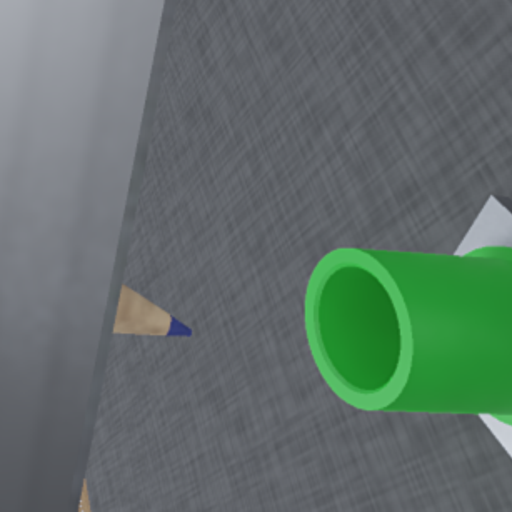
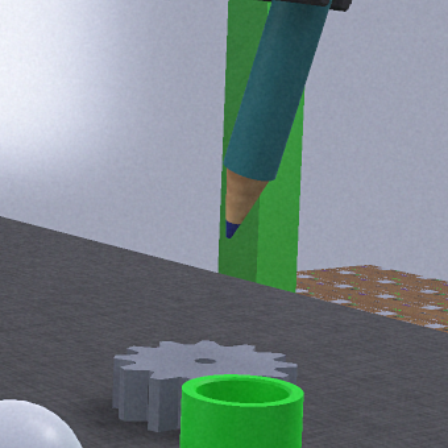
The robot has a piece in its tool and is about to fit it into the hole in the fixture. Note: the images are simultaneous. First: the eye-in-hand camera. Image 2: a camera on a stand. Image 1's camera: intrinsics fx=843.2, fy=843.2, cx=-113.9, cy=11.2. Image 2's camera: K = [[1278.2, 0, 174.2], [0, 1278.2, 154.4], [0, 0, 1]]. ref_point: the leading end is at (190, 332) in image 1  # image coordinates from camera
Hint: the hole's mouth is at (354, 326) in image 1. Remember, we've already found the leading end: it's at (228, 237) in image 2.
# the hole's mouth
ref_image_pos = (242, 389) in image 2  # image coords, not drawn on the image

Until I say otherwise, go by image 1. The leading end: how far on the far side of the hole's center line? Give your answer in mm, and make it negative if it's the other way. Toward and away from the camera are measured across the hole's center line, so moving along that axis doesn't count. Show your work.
Image 1: leading end at (190, 332), hole at (354, 326)
Image 2: leading end at (228, 237), hole at (242, 389)
Let g be the gap along the axis, d the offset away from image 1's camera, and s the offset downward in image 1
s ≈ 2.1 mm
In image 1 it looks 21.4 mm out along the axis: 0.79 g + 0.61 d - 0.01 s = 21.4
In image 2 it looks -4.0 mm across the axis (right is positive): 0.96 d - 0.27 s = -4.0
Solving: g = 29.9 mm, d = -3.6 mm
Answer: -3.6

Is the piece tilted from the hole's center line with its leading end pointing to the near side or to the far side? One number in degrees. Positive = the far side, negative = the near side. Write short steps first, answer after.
If it were straight, the piece would be seen about 61° from end-on
It's seen about 73° from end-on
Its rear end leans 73 - 61 = 12° to the far side, so its leading end points to the near side
Answer: -12

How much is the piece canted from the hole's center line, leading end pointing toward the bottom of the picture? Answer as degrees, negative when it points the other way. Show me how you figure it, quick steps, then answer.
Leading end at (190, 332)
10 mm back along its center line: (124, 310)
If it were straight, that would be at (126, 329)
The difference has a component of 19.3 px toward the top of the picture
At about 7.25 px/mm, that's 19.3 / 7.25 = 2.7 mm
Its rear end leans asin(2.7 / 10) = 16° that way, so its leading end points toward the bottom of the picture
Answer: 16
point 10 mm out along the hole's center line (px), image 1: (296, 323)
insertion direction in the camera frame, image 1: [0.98, 0.10, 0.15]
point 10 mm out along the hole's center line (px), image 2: (244, 339)
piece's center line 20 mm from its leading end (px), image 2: (257, 142)
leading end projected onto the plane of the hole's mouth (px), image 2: (222, 387)
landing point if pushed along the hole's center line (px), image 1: (371, 342)

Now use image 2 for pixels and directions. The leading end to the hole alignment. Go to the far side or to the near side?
near side
